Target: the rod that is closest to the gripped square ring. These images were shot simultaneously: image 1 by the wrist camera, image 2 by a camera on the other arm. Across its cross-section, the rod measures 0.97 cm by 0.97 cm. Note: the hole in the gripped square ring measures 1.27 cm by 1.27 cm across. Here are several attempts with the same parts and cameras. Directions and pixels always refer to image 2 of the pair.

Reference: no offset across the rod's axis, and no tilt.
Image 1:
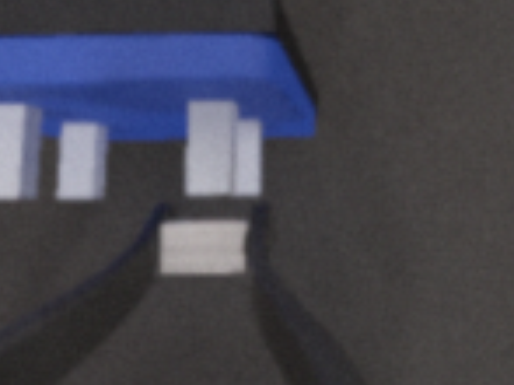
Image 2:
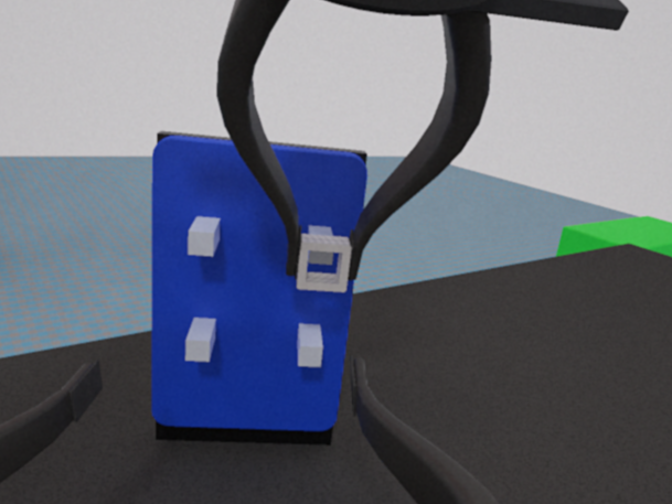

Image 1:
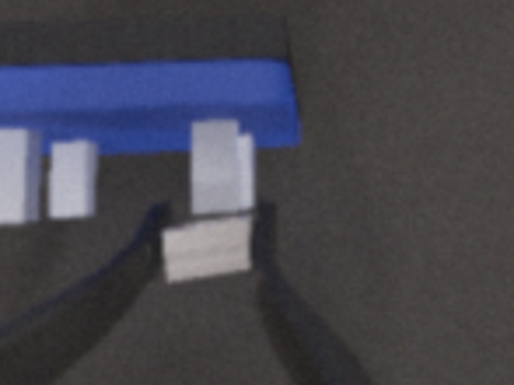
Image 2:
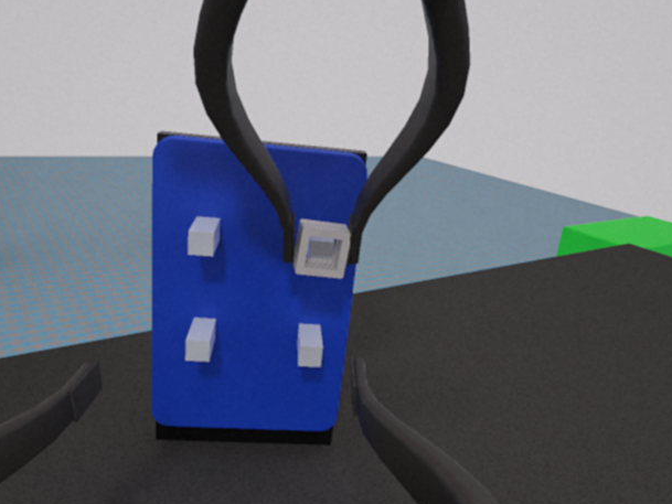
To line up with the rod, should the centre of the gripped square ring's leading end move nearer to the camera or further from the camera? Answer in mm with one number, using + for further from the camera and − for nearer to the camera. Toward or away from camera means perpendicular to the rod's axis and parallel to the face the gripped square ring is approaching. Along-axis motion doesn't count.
4.6

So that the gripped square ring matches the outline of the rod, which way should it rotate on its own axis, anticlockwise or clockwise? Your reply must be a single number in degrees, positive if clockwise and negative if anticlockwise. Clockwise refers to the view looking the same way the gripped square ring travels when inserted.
-4

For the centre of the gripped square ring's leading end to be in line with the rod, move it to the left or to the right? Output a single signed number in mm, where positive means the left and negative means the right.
-0.1

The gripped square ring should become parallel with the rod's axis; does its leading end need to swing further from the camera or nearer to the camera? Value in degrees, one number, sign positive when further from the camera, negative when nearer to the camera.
3

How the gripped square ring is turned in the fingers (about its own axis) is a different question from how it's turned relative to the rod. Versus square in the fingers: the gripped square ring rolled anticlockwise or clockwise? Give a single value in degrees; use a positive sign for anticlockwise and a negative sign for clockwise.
-8

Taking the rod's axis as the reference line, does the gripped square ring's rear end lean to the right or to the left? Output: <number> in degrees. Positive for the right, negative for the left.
5

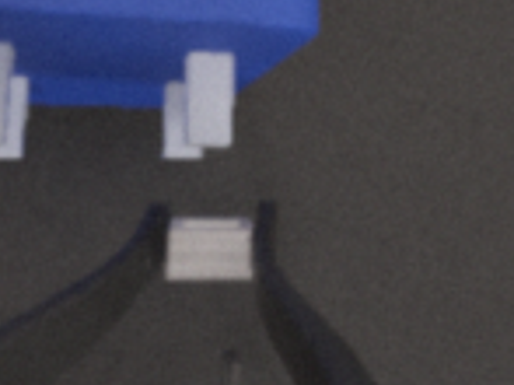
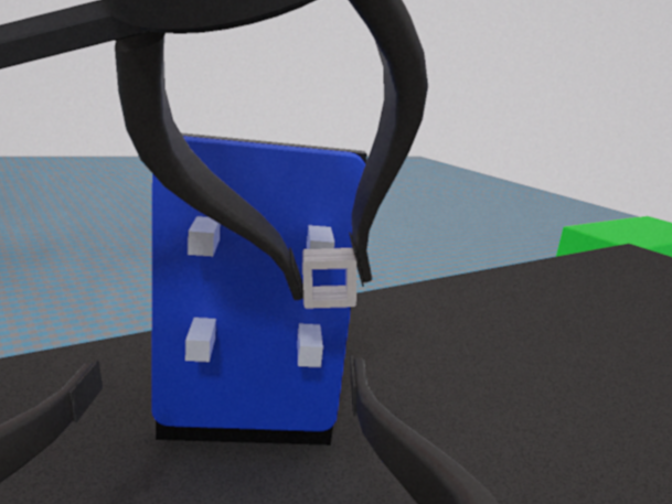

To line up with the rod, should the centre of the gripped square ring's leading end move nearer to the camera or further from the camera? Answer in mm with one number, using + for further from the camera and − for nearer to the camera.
-1.4

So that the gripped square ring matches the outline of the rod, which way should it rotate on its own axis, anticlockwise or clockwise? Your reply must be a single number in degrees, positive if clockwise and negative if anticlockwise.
7

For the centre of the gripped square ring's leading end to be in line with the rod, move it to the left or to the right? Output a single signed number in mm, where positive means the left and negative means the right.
1.5

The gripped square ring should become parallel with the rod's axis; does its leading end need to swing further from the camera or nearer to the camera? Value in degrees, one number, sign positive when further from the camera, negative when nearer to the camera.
5

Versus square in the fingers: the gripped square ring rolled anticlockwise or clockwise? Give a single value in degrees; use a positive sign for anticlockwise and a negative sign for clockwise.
-13

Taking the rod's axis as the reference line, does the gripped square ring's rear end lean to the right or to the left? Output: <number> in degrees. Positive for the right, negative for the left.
-3

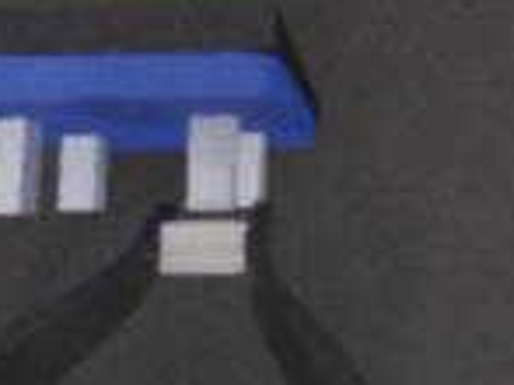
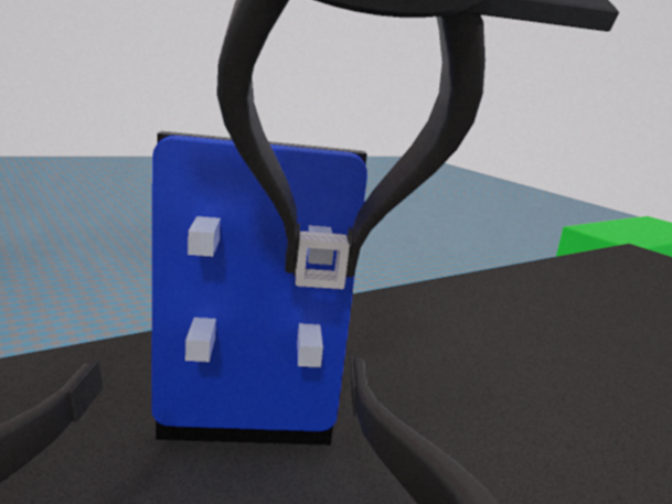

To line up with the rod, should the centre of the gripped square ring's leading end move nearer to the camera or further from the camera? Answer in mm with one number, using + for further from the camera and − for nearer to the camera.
-0.1

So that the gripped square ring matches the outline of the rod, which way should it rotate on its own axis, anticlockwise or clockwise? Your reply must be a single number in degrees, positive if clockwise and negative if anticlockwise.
0

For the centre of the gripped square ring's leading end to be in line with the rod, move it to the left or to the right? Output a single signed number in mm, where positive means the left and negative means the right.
-0.4

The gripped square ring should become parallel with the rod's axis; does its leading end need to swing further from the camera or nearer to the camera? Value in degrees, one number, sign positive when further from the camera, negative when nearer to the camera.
0

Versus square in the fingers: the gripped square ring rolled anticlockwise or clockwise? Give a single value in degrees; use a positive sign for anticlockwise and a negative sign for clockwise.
0

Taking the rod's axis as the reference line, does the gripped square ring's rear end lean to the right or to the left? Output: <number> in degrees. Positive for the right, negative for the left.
0

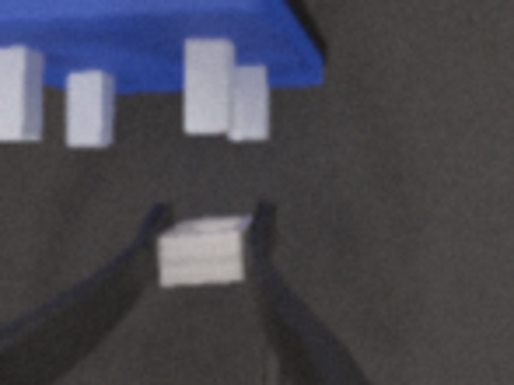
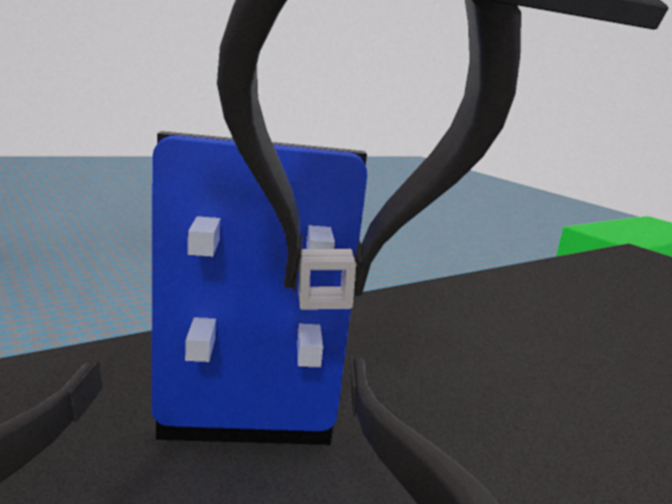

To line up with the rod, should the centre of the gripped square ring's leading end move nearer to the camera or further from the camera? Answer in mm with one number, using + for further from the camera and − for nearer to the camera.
0.2

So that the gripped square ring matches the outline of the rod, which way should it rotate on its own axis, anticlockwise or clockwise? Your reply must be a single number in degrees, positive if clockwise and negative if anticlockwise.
4

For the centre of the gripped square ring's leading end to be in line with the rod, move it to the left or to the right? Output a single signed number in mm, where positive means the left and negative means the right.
0.0

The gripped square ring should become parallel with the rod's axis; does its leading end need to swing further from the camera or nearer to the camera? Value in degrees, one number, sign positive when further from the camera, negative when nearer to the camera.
7

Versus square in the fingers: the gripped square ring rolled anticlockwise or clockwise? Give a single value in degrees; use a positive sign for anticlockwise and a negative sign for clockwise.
6

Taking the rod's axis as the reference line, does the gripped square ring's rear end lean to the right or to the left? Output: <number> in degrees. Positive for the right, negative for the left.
1

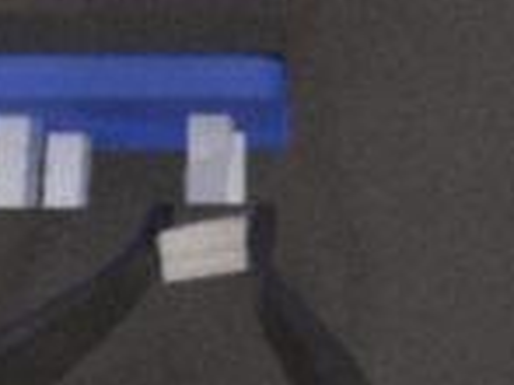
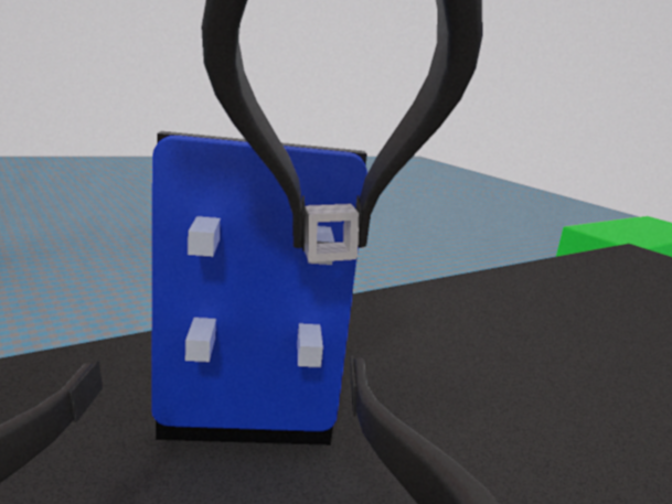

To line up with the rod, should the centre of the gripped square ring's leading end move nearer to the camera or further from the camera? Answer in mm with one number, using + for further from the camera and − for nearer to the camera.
11.0

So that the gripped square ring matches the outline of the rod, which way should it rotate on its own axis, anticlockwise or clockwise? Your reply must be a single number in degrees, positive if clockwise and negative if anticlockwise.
5

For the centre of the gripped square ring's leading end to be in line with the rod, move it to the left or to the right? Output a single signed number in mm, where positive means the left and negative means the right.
4.5

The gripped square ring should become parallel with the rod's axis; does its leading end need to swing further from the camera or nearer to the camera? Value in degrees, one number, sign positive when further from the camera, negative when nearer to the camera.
4

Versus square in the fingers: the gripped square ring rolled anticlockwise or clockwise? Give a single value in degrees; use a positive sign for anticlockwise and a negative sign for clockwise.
0

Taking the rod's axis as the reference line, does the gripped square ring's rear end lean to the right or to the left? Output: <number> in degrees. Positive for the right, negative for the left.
7
